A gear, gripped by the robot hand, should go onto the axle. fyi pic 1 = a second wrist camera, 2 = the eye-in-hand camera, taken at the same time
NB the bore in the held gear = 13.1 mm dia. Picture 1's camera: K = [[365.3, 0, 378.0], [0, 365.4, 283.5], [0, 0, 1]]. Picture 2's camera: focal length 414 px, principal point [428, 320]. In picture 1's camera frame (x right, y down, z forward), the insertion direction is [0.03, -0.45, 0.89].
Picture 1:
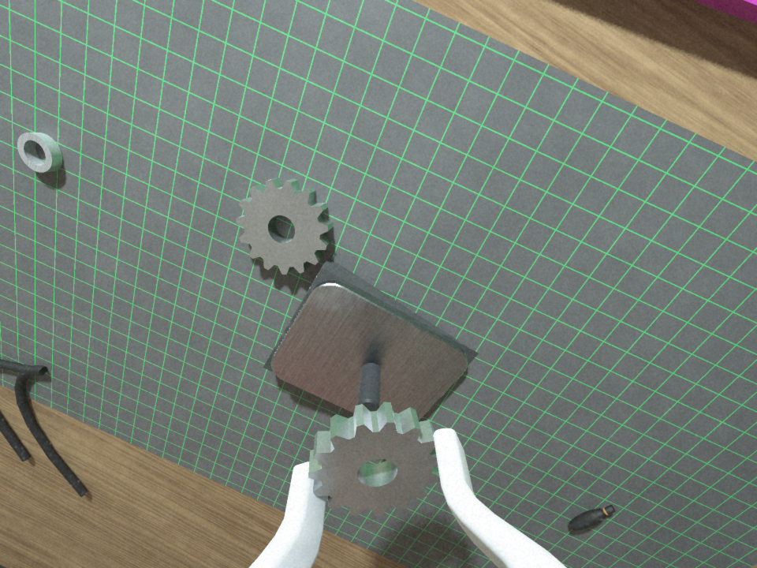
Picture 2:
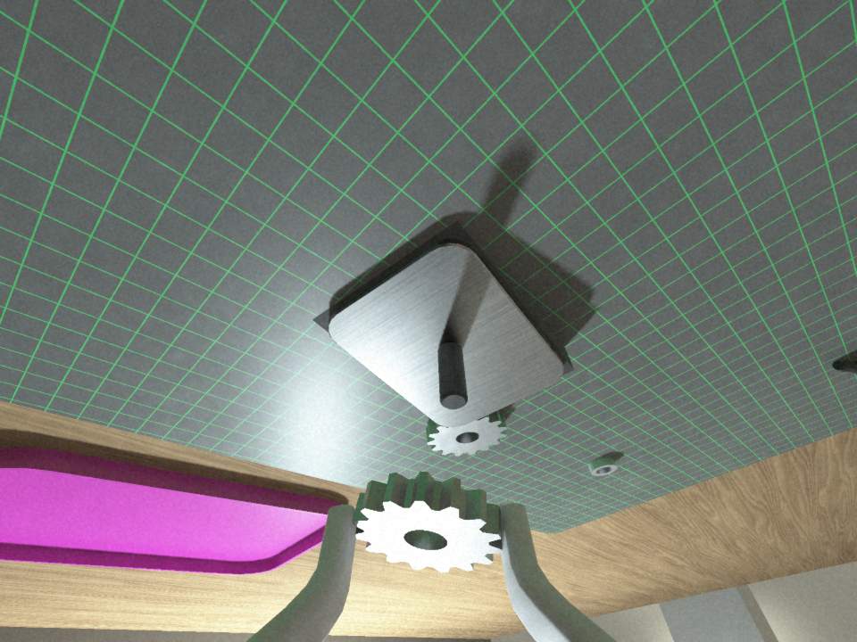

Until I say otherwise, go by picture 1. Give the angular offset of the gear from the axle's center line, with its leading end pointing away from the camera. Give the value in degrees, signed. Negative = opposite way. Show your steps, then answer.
Leading end at [374, 451]
10 mm back along its center line: [377, 477]
If it were straight, that would be at [373, 477]
The difference has a component of 0.7 px closer to the camera
At about 2.02 px/mm, that's 0.7 / 2.02 = 0.3 mm
Its rear end leans asin(0.3 / 10) = 2° that way, so its leading end points farther from the camera
So: +2
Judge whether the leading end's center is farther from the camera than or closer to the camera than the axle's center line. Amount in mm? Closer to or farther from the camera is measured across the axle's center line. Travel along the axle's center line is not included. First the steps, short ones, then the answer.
Picture 1: leading end at [374, 451], axle at [368, 408]
Picture 2: leading end at [429, 511], axle at [454, 402]
Let g be the gap along the axis, d the offset away from picture 1's camera, and s the offset to the right in picture 1
s ≈ 3.6 mm
In picture 1 it looks 13.7 mm out along the axis: 0.72 g + 0.7 d - 0.01 s = 13.7
In picture 2 it looks 32.5 mm out along the axis: 0.78 g - 0.54 d - 0.31 s = 32.5
Solving: g = 33.1 mm, d = -14.4 mm
So: Closer, 14.4 mm
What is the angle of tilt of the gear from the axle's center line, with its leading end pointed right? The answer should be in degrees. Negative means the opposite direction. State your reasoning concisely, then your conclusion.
Leading end at [374, 451]
10 mm back along its center line: [377, 477]
If it were straight, that would be at [373, 477]
The difference has a component of 4.2 px right
At about 3.1 px/mm, that's 4.2 / 3.1 = 1.4 mm
Its rear end leans asin(1.4 / 10) = 8° that way, so its leading end points left
So: -8
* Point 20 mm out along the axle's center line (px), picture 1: [365, 447]
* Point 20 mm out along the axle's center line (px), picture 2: [457, 452]
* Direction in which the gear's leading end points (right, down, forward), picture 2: [0.12, -0.62, 0.77]
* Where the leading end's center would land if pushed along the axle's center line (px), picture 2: [427, 422]
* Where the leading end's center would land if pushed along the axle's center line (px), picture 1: [378, 384]
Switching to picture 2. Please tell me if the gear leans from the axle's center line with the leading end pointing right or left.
Right
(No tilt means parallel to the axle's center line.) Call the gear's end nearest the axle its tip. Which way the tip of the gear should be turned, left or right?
It should be turned to the left.
